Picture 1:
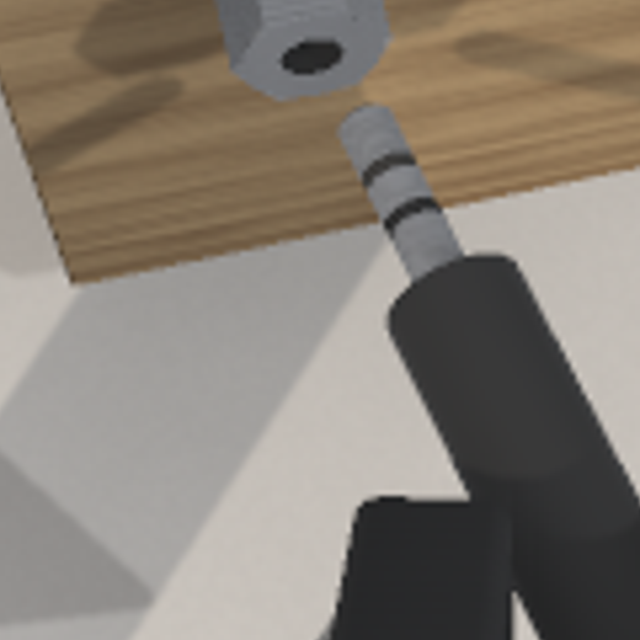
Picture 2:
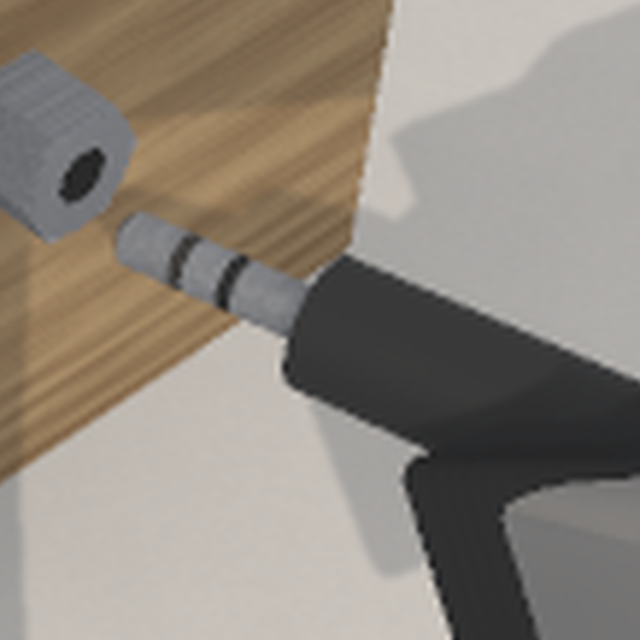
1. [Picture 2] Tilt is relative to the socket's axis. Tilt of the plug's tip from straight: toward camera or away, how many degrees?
Toward, 4°

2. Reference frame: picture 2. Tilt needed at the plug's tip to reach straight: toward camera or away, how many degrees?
Away, 4°

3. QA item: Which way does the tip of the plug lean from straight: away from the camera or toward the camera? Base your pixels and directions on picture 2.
The tip leans 4° toward the camera.

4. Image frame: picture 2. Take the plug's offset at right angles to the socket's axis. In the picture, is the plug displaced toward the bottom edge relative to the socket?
Yes

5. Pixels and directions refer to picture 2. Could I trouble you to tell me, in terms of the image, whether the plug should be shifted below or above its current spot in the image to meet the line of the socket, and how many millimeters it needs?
Above, 1 mm

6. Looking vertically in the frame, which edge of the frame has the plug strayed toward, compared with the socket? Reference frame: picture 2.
The bottom edge

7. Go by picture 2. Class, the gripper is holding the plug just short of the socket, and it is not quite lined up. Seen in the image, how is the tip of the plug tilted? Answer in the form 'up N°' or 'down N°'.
down 11°

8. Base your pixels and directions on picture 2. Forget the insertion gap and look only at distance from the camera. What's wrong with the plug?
Too far from the camera.
